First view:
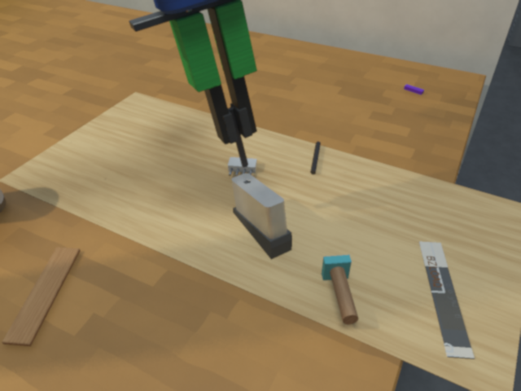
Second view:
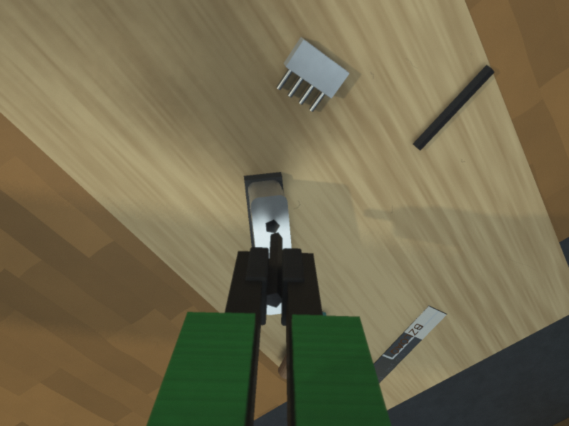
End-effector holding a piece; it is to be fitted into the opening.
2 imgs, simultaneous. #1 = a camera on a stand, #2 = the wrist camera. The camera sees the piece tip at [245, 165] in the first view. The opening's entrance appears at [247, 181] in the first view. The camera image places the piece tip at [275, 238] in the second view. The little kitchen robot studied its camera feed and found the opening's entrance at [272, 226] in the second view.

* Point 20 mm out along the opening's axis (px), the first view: [244, 164]
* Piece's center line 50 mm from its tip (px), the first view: [233, 121]
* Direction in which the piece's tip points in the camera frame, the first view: [0.20, 0.80, 0.56]
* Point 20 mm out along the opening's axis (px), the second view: [275, 239]
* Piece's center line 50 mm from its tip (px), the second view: [274, 284]
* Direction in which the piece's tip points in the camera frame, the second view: [-0.01, -0.35, 0.94]
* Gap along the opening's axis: 18.2 mm
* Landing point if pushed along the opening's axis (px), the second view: [272, 226]
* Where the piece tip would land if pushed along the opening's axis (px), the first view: [247, 181]

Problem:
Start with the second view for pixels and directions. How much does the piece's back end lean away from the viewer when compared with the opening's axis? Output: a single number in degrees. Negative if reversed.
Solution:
1

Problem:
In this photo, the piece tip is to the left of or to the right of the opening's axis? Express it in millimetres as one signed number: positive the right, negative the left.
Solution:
0.2

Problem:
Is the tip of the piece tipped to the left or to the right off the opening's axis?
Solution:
Right

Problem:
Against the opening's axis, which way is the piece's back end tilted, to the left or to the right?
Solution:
Left
